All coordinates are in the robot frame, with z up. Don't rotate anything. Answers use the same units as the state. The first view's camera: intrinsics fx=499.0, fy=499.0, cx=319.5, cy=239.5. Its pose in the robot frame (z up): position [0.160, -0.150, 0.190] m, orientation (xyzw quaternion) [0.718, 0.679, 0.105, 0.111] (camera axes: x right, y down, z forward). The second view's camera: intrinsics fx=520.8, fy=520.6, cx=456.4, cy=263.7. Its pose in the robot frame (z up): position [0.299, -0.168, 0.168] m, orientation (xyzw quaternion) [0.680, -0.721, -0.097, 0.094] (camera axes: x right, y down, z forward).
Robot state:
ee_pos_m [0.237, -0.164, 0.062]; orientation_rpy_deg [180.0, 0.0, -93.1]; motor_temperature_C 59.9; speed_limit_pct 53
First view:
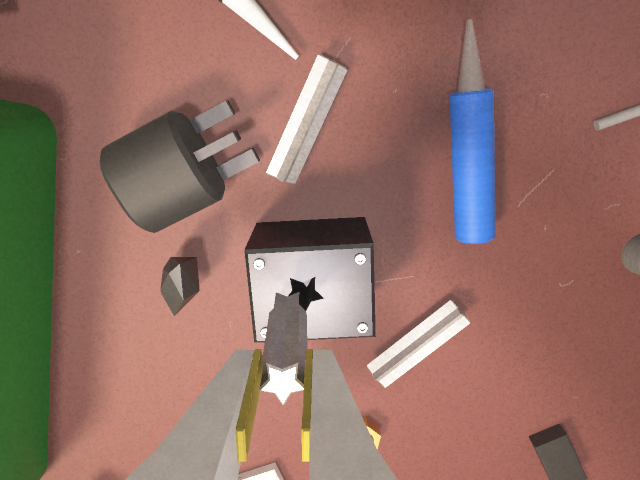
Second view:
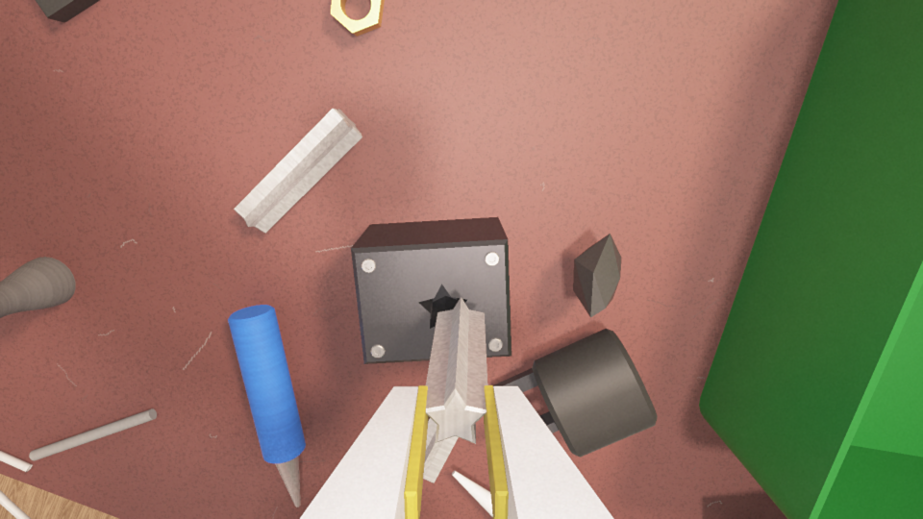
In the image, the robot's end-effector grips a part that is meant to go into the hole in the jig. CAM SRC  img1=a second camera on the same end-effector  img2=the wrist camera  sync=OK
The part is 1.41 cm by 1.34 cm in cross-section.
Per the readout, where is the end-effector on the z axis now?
0.062
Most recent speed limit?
53%
